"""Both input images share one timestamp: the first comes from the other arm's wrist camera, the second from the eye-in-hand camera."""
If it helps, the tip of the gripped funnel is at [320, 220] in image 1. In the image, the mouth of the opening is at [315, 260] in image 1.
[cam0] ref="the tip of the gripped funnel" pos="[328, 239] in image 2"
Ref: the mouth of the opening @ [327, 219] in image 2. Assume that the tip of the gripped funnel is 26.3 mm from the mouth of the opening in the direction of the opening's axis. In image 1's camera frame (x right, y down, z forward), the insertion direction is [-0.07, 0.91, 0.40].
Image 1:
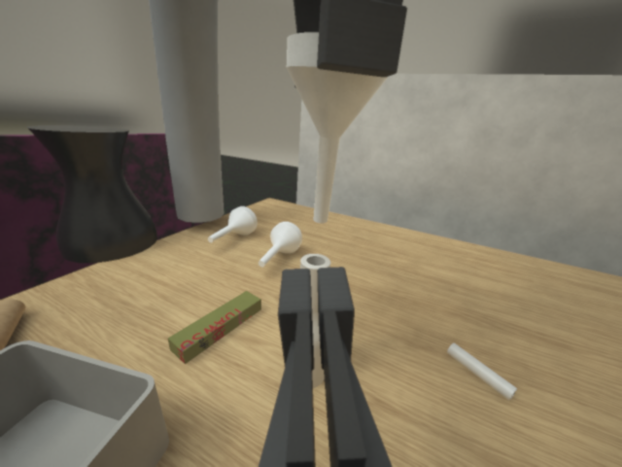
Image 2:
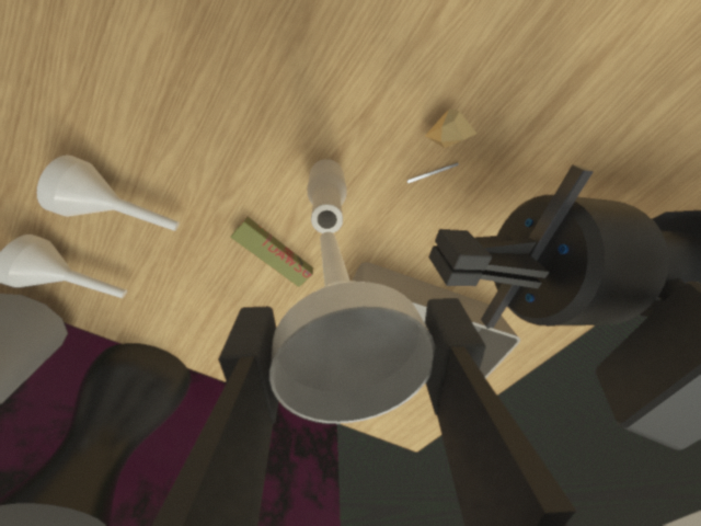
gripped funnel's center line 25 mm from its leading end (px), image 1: [325, 176]
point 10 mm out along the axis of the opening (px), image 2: [327, 226]
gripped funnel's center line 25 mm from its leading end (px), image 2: [333, 264]
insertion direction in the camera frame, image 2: [-0.07, -0.50, 0.86]
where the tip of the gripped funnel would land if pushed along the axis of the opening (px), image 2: [327, 218]
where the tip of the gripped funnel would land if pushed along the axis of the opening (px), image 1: [316, 260]

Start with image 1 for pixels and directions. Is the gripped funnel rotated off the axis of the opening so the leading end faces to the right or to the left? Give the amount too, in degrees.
left, 1 deg

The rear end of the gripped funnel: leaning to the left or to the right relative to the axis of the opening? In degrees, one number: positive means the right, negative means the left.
+1

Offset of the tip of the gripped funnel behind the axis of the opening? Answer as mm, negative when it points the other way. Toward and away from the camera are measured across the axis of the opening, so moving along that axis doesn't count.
0

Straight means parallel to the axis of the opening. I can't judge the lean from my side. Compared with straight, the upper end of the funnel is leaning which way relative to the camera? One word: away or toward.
toward

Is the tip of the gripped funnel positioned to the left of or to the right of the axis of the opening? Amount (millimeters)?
right, 1 mm
